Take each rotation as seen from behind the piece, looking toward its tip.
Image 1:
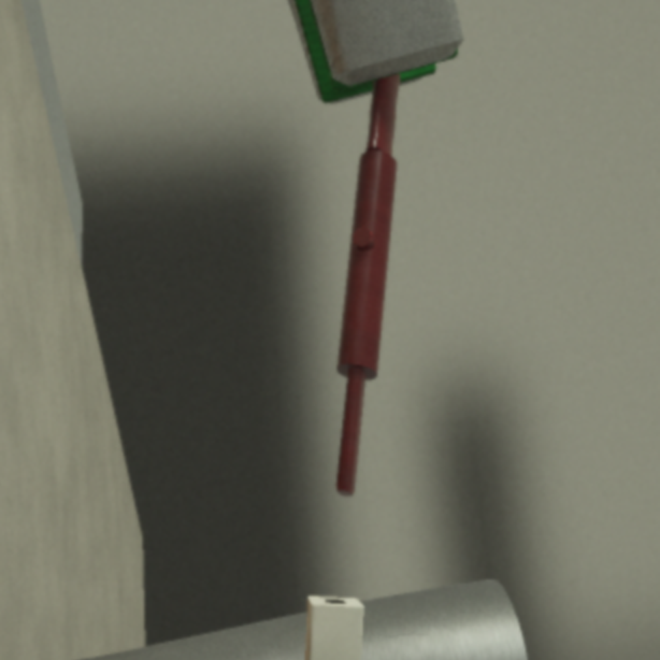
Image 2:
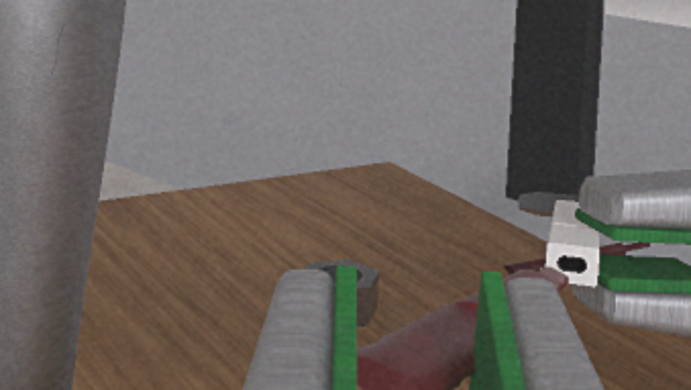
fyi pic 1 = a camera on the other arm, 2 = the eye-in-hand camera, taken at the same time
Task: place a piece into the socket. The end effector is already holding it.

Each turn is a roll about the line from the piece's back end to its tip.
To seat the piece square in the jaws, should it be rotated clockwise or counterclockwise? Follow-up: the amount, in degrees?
20.9° counterclockwise
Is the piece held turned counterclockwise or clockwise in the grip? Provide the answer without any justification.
clockwise
